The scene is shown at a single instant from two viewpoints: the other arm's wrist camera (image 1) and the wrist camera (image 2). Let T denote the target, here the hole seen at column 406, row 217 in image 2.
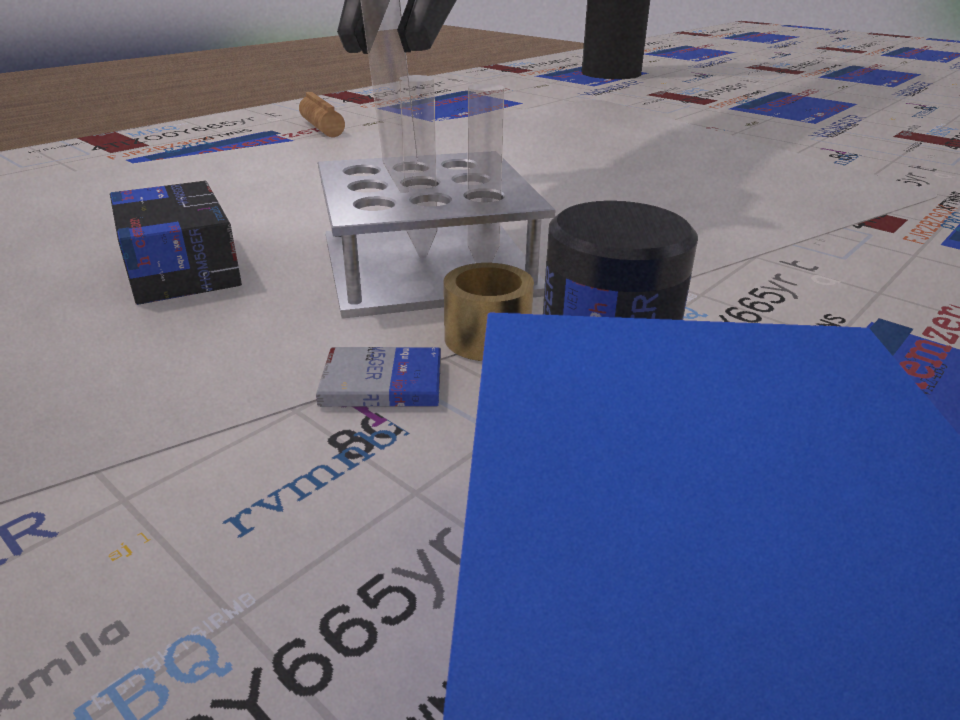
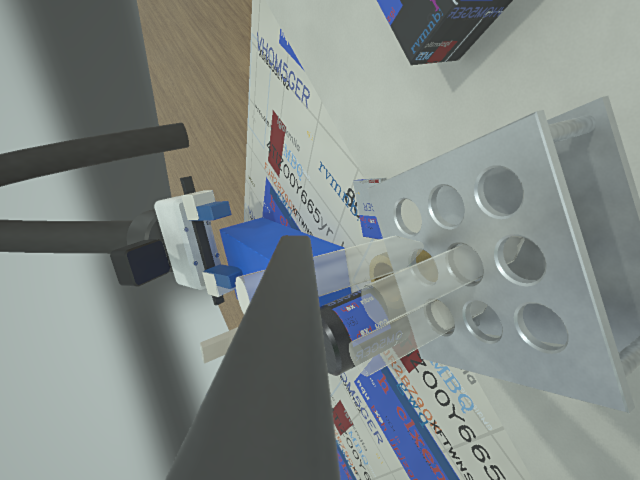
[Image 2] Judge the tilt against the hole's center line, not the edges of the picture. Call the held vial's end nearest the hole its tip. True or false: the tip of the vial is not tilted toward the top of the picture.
True

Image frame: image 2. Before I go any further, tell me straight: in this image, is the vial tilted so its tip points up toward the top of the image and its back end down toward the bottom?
No

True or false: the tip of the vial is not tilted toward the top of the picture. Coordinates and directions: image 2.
True

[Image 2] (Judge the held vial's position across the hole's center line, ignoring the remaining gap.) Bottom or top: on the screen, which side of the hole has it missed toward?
bottom

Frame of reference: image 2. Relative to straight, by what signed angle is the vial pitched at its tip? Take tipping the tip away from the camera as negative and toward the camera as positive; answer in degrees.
-2°

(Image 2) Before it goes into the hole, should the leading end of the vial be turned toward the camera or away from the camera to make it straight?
toward

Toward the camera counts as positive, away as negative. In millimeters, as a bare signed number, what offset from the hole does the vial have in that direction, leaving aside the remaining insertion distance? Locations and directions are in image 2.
4
